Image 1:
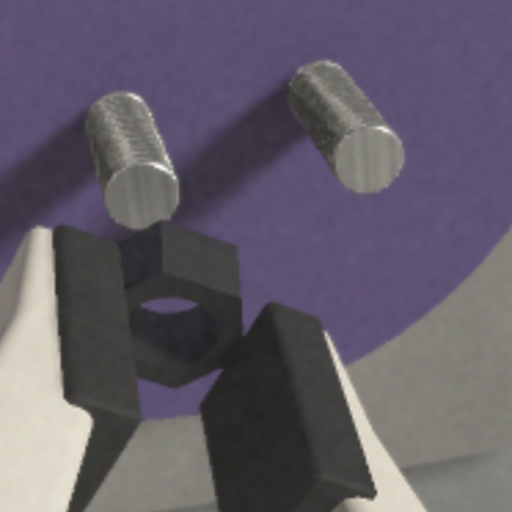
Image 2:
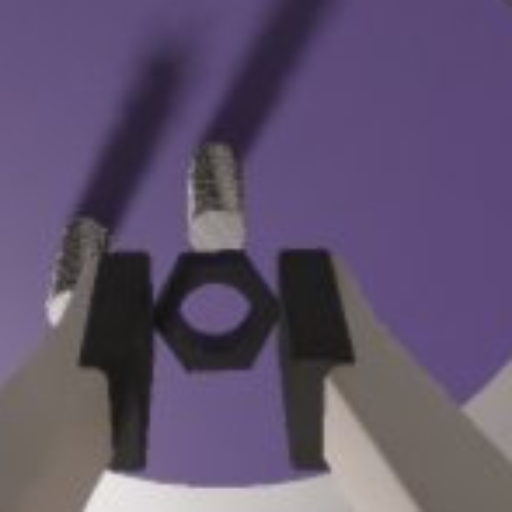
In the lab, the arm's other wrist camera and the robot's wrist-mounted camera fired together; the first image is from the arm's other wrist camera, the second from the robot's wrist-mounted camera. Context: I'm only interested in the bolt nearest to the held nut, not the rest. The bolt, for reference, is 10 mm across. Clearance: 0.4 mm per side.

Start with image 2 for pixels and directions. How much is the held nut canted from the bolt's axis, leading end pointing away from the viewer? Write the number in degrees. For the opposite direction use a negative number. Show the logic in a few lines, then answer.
Leading end at [214, 300]
10 mm back along its center line: [215, 322]
If it were straight, that would be at [215, 340]
The difference has a component of 15.8 px toward the viewer
At about 5.65 px/mm, that's 15.8 / 5.65 = 2.8 mm
Its tail end leans asin(2.8 / 10) = 16° that way, so its leading end points away from the viewer
Answer: 16
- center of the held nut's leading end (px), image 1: [168, 279]
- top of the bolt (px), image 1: [142, 197]
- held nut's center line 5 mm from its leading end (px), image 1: [169, 310]
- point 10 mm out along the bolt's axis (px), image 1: [153, 233]
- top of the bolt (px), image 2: [216, 233]
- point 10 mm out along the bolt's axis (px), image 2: [217, 266]
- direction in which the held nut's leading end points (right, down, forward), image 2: [0.02, -0.25, 0.97]
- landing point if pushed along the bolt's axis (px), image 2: [213, 231]
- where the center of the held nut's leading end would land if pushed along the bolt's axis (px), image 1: [144, 201]
